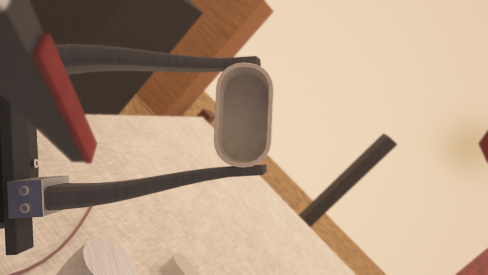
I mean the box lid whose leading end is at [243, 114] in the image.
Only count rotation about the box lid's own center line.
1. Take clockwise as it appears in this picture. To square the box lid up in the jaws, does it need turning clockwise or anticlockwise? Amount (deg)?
Anticlockwise, 6°
